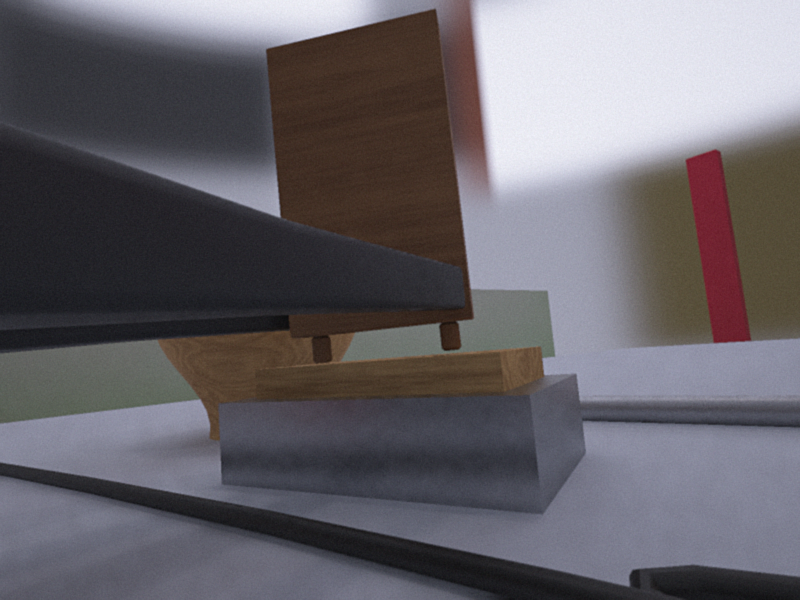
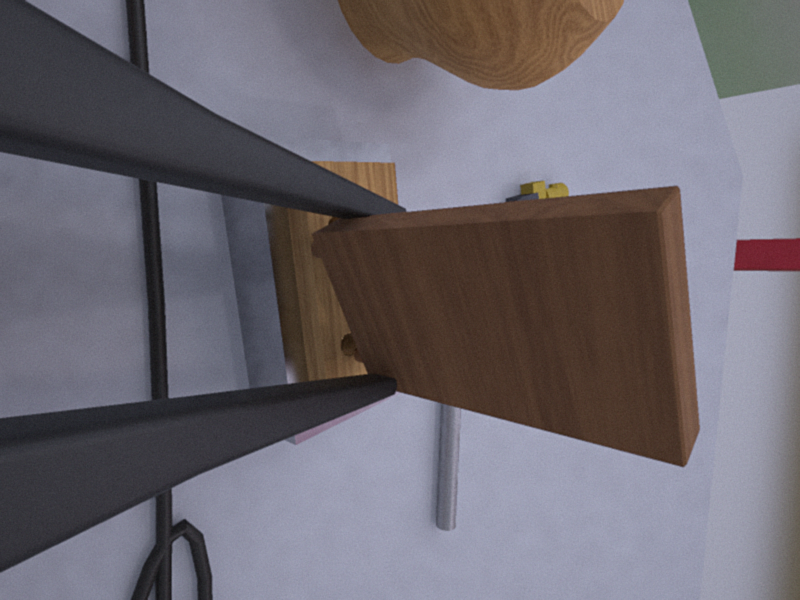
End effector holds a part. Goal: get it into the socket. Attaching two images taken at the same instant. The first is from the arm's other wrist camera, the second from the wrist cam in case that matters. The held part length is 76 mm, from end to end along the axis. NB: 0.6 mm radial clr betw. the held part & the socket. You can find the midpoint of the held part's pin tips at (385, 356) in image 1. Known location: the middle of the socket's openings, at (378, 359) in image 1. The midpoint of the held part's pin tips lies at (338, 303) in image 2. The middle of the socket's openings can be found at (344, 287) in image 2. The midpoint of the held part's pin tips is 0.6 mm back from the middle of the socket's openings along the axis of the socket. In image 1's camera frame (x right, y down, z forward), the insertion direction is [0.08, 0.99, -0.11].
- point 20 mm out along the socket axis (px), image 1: (372, 275)
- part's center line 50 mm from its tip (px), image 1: (363, 143)
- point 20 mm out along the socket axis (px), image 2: (403, 290)
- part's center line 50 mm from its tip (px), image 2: (518, 321)
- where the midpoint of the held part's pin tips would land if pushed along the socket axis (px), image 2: (337, 303)
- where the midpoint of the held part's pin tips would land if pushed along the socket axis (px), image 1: (386, 359)

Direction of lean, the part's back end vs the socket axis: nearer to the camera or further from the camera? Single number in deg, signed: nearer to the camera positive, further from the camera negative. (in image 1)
1

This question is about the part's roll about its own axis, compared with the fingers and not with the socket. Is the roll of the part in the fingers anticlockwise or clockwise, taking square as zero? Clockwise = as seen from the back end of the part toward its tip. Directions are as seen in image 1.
anticlockwise

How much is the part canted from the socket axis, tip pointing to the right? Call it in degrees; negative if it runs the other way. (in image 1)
1

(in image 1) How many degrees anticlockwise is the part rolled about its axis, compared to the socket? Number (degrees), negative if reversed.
18

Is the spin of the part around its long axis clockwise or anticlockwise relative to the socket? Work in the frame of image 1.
anticlockwise

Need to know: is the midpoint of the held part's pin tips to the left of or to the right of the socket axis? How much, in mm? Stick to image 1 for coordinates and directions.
right, 1.7 mm

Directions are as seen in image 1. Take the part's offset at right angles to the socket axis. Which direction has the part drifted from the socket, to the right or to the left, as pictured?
It has drifted to the right.

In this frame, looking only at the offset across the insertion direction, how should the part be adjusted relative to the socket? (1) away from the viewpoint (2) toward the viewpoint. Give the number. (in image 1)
1

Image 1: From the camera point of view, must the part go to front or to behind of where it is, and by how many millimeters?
To behind, 4.3 mm

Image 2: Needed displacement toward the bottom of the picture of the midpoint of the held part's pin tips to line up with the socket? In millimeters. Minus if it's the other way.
-4.3
